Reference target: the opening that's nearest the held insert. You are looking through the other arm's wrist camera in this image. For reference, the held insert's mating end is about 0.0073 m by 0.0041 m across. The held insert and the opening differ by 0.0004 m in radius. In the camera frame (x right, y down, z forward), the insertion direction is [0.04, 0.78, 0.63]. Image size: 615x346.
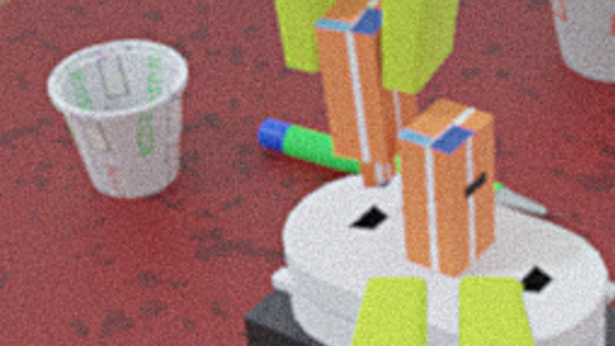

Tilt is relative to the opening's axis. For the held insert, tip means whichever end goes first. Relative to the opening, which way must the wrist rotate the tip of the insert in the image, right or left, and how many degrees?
Left, 2 degrees
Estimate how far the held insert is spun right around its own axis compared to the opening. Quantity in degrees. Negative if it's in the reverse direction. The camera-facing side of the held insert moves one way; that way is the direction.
11
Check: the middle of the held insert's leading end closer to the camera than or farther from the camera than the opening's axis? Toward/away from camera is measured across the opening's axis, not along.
farther
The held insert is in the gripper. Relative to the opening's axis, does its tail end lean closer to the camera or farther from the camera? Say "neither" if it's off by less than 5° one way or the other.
neither
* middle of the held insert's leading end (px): [382, 179]
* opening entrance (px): [371, 219]
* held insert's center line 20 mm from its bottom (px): [369, 84]
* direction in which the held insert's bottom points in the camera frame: [0.08, 0.76, 0.64]
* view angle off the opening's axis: 53°
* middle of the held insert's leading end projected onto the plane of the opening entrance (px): [384, 208]
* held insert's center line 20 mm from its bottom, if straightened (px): [374, 83]
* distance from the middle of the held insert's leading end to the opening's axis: 3.8 mm
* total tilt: 3°
